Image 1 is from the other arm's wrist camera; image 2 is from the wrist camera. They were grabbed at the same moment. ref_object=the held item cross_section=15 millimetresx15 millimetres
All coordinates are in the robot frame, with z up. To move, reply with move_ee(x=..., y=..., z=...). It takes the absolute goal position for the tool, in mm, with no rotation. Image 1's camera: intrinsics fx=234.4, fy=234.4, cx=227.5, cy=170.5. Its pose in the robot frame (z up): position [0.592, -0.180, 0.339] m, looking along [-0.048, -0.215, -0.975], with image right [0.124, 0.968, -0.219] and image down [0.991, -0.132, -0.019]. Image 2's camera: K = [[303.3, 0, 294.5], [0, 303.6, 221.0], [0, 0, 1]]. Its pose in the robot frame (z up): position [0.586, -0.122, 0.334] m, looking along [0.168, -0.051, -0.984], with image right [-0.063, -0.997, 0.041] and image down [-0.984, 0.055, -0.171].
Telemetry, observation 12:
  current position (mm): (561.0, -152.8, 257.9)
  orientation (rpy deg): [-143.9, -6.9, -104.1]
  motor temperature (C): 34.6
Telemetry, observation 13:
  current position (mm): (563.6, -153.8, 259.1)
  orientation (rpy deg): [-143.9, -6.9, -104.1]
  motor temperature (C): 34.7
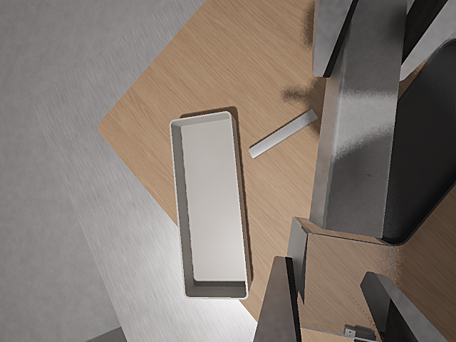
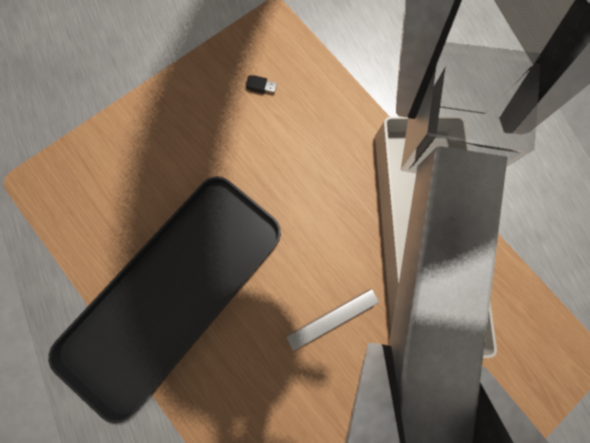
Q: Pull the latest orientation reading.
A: [-143.9, -6.9, -104.1]

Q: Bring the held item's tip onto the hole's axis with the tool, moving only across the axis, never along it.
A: move_ee(x=563.4, y=-154.6, z=257.1)

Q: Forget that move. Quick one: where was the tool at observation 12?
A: (561.0, -152.8, 257.9)
